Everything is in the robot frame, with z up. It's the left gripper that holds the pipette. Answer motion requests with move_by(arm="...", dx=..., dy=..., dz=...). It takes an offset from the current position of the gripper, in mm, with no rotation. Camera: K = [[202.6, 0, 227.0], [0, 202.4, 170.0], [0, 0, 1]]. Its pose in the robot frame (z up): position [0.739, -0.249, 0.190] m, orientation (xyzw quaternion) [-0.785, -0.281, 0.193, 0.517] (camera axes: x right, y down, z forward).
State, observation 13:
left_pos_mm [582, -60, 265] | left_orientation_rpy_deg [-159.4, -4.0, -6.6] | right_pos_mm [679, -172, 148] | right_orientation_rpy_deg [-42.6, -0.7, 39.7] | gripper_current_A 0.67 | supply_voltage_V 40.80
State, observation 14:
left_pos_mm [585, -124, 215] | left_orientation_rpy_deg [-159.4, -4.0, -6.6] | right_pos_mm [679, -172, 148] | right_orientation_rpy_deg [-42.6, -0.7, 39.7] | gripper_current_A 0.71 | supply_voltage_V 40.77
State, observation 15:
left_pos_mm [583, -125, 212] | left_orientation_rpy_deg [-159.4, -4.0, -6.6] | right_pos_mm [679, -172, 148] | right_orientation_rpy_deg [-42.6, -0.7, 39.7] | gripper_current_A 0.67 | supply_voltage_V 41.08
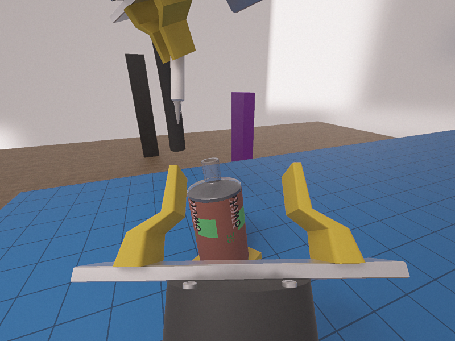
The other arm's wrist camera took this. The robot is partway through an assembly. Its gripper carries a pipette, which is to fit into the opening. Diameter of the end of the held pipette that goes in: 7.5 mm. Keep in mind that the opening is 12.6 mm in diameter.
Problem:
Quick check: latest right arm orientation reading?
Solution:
[-42.6, -0.7, 39.7]
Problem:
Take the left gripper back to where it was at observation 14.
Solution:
move_by(arm="left", dx=2, dy=1, dz=3)
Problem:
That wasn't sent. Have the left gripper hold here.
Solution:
move_by(arm="left", dx=0, dy=0, dz=0)
